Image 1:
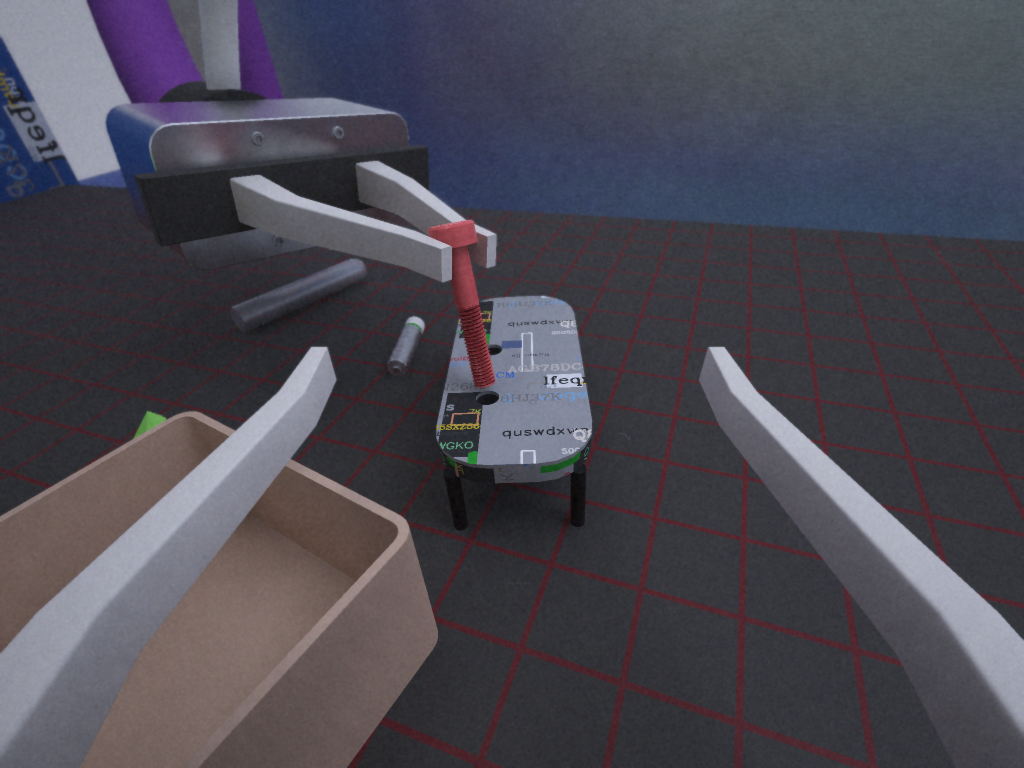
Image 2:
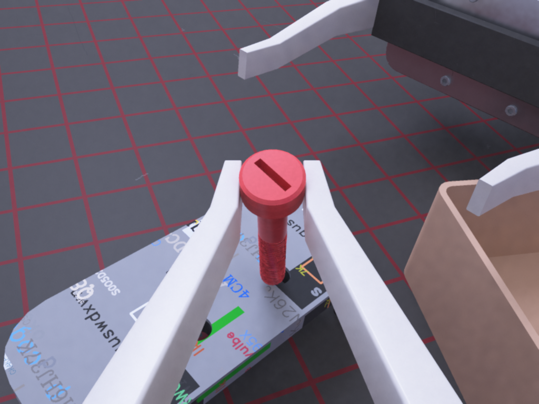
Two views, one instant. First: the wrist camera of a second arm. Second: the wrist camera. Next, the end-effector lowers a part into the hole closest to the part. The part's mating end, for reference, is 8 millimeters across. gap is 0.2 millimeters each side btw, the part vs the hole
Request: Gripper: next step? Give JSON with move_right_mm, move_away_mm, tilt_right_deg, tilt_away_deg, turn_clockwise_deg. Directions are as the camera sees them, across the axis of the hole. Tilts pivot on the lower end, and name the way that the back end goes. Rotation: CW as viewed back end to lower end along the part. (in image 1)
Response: {"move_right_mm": 0.3, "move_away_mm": -3.6, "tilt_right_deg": 5, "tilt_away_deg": -16, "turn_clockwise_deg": 0}
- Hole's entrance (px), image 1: (487, 397)
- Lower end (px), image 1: (485, 383)
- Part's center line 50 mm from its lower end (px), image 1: (453, 241)
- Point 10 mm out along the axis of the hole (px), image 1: (484, 374)
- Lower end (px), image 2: (272, 274)
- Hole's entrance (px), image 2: (277, 274)
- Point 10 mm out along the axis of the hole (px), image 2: (281, 253)
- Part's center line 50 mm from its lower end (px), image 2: (272, 187)
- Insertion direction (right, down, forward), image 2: [-0.10, 0.73, 0.68]
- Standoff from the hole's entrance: 4 mm
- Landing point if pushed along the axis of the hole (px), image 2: (271, 281)
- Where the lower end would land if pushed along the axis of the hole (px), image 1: (485, 391)
